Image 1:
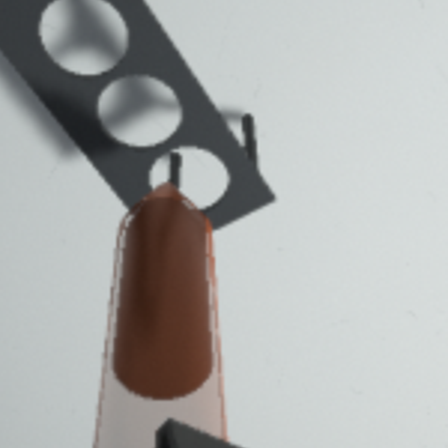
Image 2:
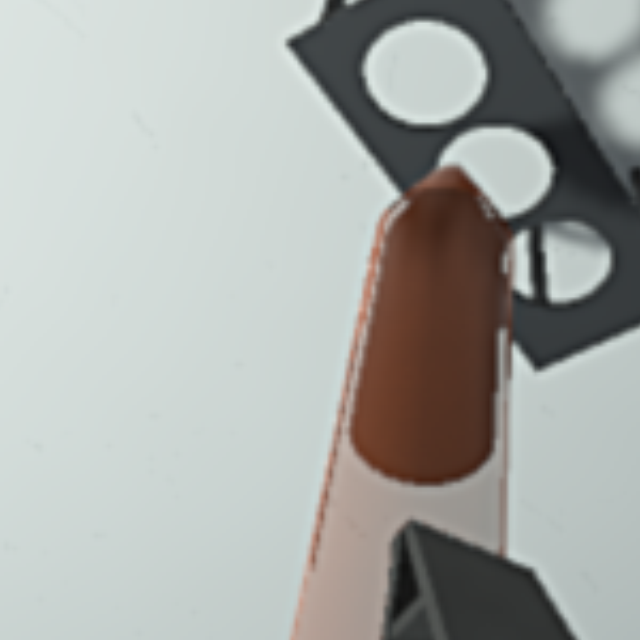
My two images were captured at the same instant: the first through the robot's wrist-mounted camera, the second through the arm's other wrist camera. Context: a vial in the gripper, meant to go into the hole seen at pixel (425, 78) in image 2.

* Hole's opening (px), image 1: [189, 182]
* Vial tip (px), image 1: [166, 191]
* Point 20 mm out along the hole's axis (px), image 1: [187, 216]
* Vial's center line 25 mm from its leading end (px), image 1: [165, 240]
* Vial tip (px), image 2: [451, 176]
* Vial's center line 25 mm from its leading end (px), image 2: [443, 249]
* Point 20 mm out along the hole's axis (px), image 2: [421, 123]
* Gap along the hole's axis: 22.8 mm
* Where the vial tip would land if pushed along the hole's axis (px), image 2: [453, 122]
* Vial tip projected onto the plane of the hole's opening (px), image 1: [169, 153]
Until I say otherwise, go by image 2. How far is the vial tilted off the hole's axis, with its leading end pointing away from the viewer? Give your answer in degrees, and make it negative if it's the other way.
-1
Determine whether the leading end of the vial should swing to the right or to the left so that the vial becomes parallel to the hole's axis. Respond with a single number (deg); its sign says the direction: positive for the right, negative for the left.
-2
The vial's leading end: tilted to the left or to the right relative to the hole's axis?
Right
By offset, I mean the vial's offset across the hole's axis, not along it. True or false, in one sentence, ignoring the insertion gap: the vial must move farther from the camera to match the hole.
False, it must not move farther from the camera.
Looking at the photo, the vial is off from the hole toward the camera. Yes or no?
No
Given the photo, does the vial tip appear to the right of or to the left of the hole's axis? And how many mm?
6.9 mm right
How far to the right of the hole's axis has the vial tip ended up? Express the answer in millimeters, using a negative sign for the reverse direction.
6.9
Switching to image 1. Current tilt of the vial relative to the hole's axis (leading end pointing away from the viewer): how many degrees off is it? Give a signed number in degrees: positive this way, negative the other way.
1
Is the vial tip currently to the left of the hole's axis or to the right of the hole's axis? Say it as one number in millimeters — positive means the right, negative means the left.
-7.1
